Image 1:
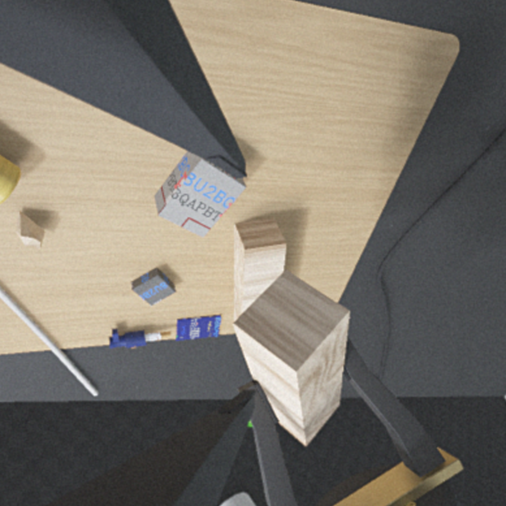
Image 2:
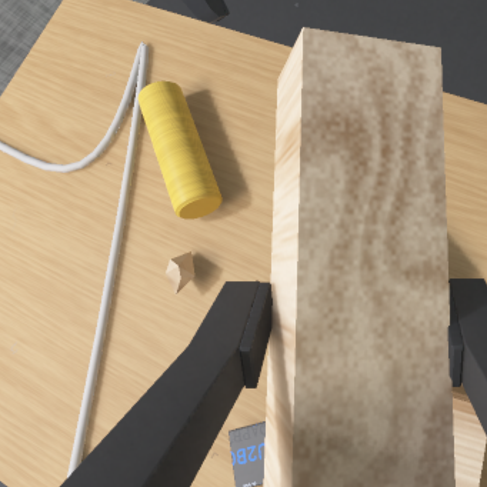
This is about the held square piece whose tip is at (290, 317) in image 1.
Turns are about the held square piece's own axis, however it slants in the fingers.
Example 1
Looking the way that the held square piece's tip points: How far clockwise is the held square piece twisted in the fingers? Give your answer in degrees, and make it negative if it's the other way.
20

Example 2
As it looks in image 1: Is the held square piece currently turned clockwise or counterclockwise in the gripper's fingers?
Counterclockwise

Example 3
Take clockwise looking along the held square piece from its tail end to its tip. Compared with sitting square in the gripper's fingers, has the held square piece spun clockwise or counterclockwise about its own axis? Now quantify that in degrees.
Clockwise, 20°

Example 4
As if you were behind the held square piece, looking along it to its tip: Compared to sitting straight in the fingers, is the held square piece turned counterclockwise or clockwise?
Clockwise
